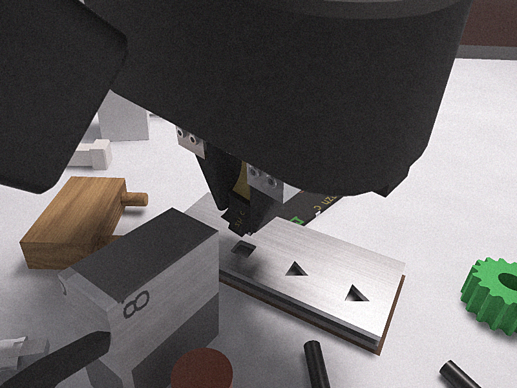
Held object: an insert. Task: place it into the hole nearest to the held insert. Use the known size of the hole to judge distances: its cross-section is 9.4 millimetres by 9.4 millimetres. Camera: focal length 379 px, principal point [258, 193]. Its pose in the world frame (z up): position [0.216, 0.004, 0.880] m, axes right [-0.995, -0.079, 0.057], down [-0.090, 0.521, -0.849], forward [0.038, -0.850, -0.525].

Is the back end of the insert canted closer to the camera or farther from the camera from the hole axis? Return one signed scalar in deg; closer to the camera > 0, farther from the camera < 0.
2.6
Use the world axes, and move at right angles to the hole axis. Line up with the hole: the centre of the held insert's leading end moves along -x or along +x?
-x
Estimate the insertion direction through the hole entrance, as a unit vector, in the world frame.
[-0.03, -0.07, -1.00]
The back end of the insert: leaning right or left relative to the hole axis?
Right
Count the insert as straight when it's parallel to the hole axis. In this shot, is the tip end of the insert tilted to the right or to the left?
It's tilted to the left.
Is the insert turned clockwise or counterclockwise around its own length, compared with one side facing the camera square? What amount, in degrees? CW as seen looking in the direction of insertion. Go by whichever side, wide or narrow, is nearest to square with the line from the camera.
Clockwise, 18.8°
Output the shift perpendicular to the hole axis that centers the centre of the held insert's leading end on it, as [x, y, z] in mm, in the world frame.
[-2.7, 5.4, -0.3]
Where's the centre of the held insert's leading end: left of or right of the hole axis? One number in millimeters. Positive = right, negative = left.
-2.0
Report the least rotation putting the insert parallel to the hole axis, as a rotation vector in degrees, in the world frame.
[1, 16, -1]
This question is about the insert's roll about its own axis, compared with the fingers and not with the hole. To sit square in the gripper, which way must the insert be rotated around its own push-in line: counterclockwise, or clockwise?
It must be rotated clockwise, by 13.6 degrees.
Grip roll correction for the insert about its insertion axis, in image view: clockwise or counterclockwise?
clockwise
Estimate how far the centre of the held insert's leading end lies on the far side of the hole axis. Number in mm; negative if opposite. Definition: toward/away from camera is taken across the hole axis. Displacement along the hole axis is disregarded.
5.7
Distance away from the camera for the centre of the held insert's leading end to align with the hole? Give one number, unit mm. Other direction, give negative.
-5.7
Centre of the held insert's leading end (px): [239, 228]
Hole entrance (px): [243, 248]
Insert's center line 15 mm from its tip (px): [247, 205]
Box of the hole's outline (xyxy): [229, 239, 257, 258]
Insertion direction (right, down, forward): [-0.02, 0.82, 0.58]
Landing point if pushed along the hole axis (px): [239, 240]
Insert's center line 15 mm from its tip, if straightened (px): [239, 203]
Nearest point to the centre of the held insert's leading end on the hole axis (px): [243, 236]
